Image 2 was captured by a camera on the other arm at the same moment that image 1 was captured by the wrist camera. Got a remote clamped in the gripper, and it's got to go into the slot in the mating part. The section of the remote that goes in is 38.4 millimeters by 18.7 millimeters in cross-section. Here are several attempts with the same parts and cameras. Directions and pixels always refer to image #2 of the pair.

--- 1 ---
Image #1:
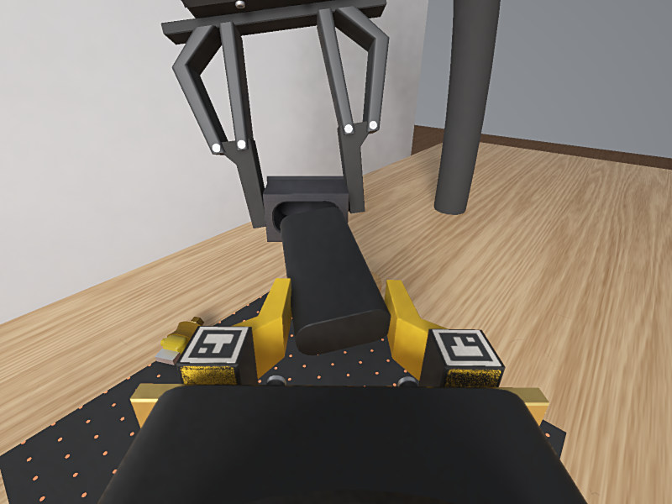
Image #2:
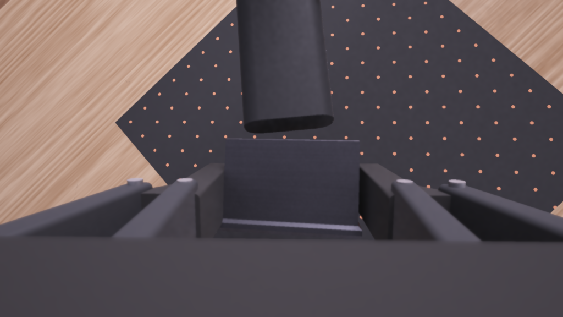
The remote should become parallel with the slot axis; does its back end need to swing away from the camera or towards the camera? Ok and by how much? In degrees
8° towards
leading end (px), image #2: [288, 125]
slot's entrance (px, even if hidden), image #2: [296, 144]
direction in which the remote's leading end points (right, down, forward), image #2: [0.08, 0.97, -0.21]
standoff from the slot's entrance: 8.3 mm

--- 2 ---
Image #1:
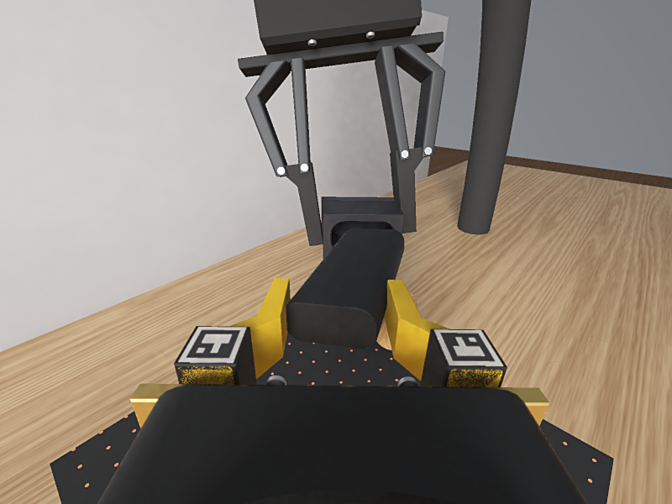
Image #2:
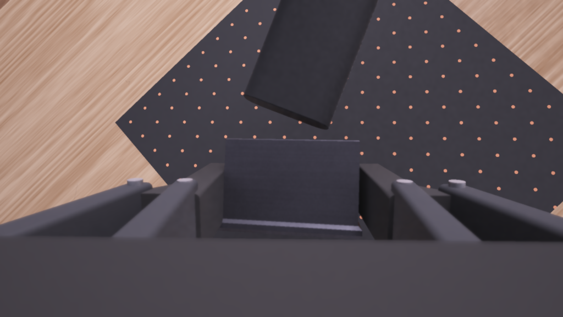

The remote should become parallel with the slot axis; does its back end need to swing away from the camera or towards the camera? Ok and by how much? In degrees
4° away
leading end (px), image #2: [285, 113]
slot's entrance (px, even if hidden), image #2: [296, 144]
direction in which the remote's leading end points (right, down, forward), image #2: [-0.36, 0.93, -0.01]
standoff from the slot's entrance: 13.0 mm

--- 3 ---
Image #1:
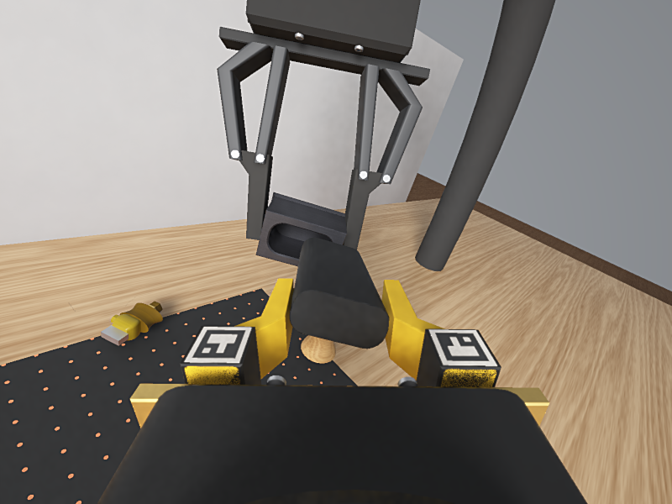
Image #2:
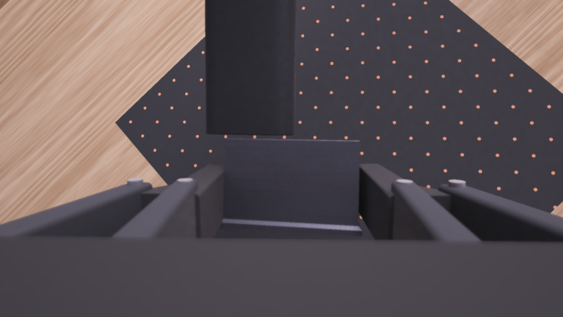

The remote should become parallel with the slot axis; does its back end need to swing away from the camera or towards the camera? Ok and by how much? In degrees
10° away
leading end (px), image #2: [250, 134]
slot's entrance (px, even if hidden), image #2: [296, 144]
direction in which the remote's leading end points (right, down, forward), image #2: [-0.01, 1.00, 0.10]
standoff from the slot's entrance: 4.1 mm

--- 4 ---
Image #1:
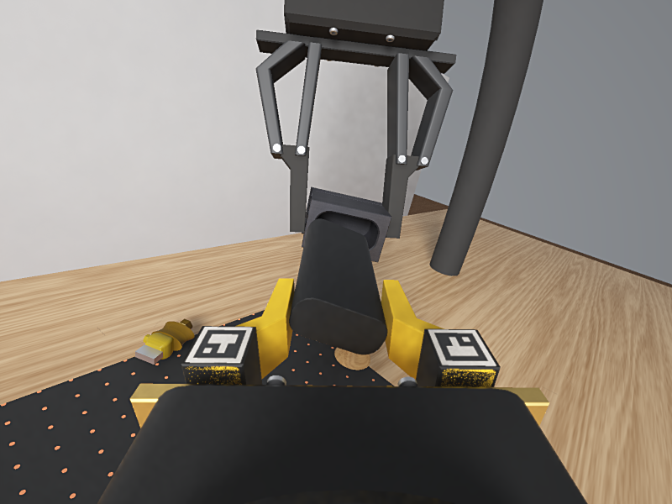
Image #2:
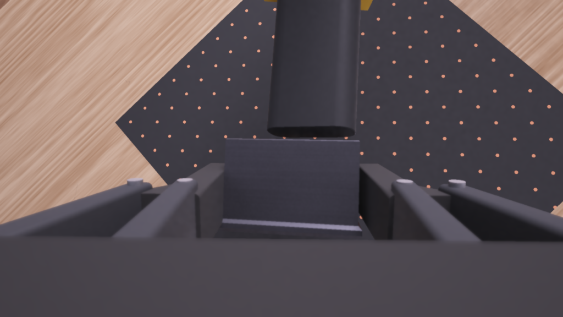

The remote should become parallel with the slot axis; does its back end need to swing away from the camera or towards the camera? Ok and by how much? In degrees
5° towards
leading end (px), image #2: [310, 132]
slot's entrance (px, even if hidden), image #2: [296, 144]
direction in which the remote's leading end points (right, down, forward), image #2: [-0.07, 0.98, -0.17]
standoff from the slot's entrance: 5.7 mm
